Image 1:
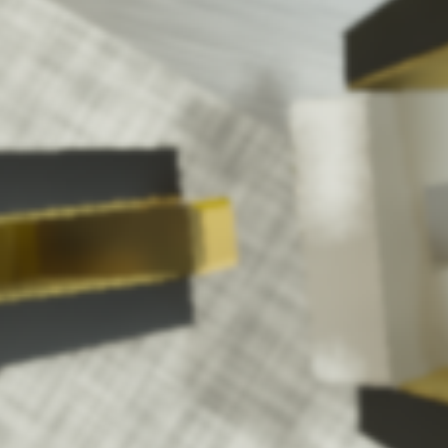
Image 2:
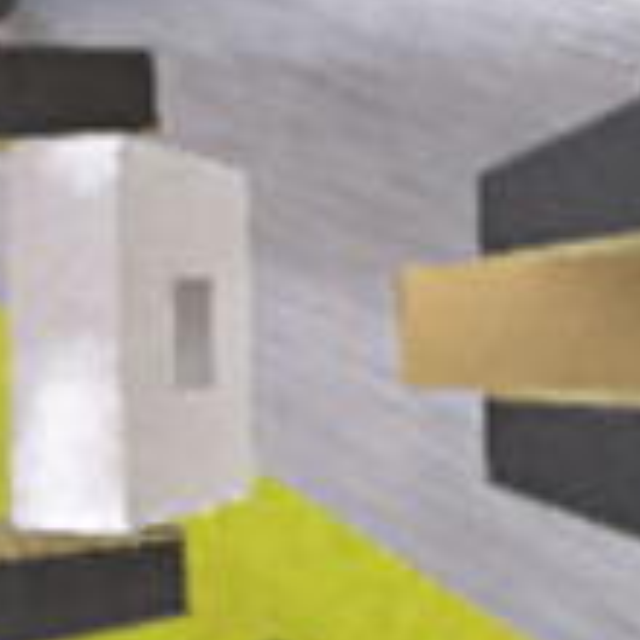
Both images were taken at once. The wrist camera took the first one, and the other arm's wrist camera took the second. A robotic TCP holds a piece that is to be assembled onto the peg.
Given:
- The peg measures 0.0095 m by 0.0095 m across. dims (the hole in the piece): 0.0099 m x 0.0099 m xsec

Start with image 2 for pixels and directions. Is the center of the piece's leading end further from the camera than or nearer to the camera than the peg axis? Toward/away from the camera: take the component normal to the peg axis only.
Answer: Further
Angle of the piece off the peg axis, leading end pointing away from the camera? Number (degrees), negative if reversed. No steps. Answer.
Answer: 6
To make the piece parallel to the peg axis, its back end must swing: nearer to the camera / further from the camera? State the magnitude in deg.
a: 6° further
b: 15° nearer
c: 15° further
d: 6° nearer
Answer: a
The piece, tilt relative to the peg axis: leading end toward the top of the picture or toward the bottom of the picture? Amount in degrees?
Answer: 0°
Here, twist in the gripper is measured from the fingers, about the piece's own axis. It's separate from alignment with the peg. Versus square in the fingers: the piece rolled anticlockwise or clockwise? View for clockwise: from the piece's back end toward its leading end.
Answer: Anticlockwise
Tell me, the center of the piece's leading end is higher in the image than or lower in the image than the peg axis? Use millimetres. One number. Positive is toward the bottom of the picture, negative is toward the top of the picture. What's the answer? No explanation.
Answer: -0.2
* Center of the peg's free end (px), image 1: (220, 234)
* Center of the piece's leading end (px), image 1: (375, 227)
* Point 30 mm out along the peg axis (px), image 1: (438, 224)
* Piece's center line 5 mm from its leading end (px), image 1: (411, 226)
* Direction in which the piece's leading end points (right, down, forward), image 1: [-0.74, 0.05, 0.67]
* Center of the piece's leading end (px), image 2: (194, 332)
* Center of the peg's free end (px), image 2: (412, 329)
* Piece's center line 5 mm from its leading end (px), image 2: (141, 333)
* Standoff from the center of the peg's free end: 21.0 mm
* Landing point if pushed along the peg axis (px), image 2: (422, 326)
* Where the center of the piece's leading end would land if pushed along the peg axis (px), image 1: (230, 234)
